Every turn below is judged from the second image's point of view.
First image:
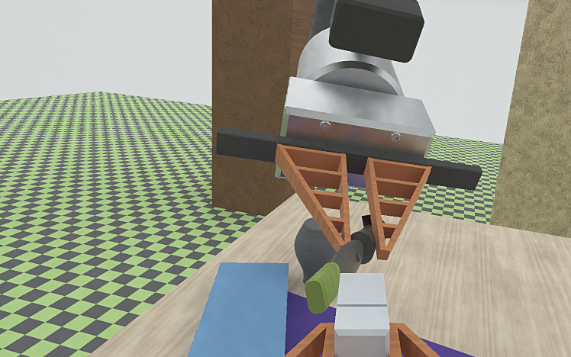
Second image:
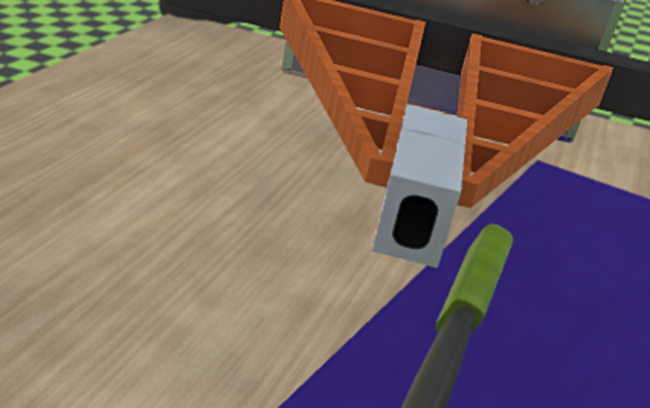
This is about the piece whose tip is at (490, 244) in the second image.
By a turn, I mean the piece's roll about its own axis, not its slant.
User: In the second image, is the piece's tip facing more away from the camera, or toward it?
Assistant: away
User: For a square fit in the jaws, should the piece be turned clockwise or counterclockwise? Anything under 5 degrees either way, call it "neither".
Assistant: counterclockwise
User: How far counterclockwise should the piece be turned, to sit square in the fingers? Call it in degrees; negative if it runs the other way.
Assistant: 20.7
